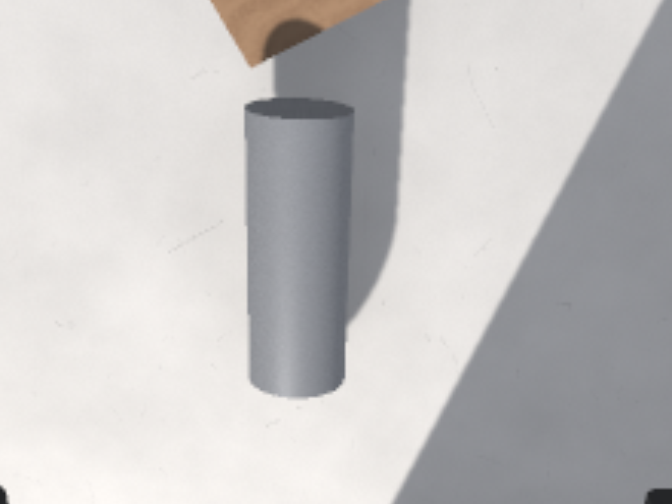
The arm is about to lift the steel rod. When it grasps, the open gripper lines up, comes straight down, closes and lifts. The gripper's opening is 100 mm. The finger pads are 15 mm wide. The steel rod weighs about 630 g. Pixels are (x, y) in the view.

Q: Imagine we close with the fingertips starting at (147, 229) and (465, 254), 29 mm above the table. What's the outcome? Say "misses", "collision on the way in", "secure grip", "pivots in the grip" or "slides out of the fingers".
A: slides out of the fingers
